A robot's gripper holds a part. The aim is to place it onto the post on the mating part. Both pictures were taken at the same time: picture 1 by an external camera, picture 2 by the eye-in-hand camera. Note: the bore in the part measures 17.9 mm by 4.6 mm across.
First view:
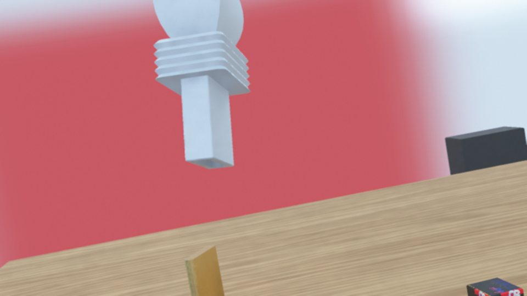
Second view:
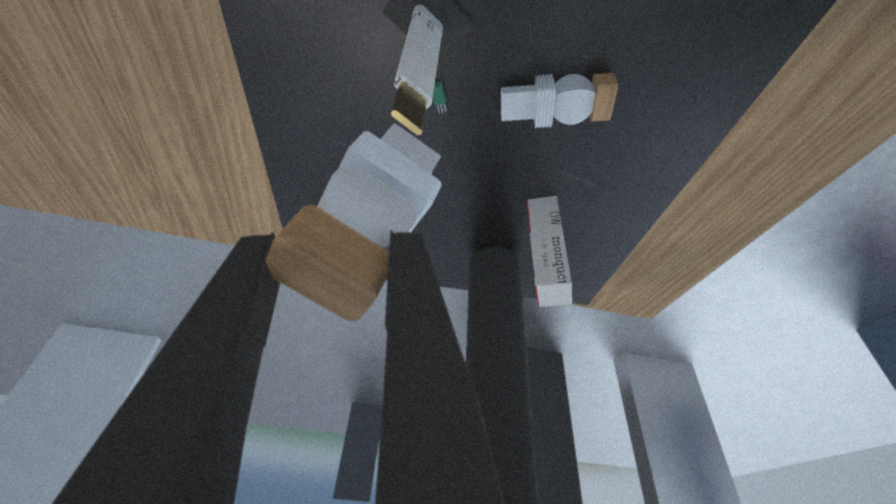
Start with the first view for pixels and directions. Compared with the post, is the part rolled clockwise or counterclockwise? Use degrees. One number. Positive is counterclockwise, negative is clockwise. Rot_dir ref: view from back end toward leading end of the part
11.5

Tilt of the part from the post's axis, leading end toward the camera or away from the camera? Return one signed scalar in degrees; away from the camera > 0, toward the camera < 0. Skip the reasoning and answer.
-13.2

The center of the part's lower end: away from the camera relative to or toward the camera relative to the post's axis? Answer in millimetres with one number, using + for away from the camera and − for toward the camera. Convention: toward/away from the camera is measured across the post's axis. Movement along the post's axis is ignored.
-4.8

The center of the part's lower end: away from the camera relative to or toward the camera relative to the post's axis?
Toward

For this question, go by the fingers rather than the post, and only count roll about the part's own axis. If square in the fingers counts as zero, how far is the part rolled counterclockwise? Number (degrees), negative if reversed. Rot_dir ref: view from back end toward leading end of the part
-31.5

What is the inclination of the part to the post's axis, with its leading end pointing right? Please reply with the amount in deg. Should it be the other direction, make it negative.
-6.9
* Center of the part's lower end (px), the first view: (210, 163)
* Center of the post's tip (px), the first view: (200, 252)
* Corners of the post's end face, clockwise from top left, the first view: (182, 260), (207, 245), (216, 244), (192, 259)
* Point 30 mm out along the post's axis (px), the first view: (182, 159)
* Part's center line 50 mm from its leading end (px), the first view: (200, 9)
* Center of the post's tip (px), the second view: (406, 123)
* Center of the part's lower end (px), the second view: (413, 147)
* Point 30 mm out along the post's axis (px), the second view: (398, 165)
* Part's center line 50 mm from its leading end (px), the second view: (362, 219)
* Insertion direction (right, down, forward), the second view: [0.05, -0.78, 0.63]
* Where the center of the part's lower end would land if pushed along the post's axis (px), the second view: (419, 109)
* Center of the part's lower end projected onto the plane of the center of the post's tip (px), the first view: (226, 250)

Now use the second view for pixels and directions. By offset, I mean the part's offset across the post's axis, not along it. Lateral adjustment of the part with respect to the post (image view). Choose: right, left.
Left
